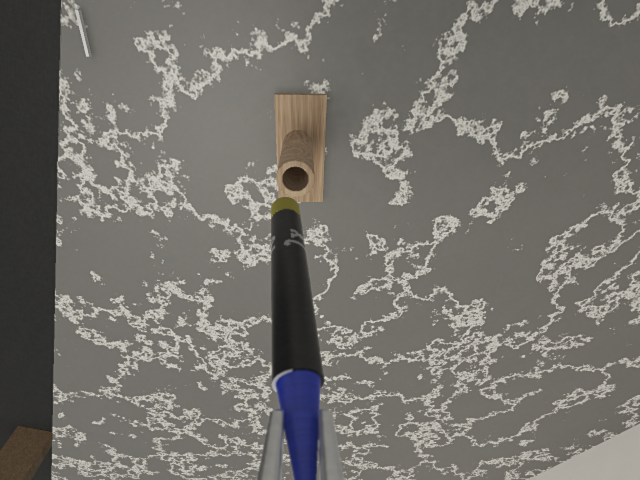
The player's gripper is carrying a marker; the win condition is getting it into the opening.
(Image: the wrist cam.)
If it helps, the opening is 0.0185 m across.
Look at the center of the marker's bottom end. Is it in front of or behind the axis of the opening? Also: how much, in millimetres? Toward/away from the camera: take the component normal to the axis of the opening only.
0.6 mm behind
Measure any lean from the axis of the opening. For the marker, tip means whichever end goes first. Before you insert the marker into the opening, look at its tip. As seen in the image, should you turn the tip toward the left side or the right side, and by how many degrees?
The right side, 5 degrees
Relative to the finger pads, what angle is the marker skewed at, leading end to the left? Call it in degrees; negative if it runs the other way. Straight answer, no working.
5
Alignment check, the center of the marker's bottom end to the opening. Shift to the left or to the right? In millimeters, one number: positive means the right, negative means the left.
4.9
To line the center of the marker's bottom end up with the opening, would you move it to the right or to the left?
Right
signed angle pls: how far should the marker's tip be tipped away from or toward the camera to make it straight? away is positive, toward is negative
+2°
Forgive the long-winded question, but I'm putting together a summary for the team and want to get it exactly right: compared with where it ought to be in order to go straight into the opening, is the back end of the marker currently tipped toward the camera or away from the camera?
Away
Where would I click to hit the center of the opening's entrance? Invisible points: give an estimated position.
(295, 179)
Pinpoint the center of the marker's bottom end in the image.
(285, 208)
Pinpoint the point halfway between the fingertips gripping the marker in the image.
(301, 418)
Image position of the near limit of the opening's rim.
(296, 166)
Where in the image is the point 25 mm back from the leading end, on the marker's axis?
(286, 233)
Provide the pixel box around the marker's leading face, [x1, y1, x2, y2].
[272, 197, 297, 219]
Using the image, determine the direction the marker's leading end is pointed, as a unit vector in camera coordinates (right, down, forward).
[-0.10, -0.59, 0.80]
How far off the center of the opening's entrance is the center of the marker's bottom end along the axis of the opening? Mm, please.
42.6 mm
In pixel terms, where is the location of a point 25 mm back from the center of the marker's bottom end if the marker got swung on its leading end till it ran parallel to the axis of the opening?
(282, 231)
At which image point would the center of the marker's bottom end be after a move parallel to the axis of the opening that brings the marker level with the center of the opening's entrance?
(288, 179)
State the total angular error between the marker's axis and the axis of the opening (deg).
6
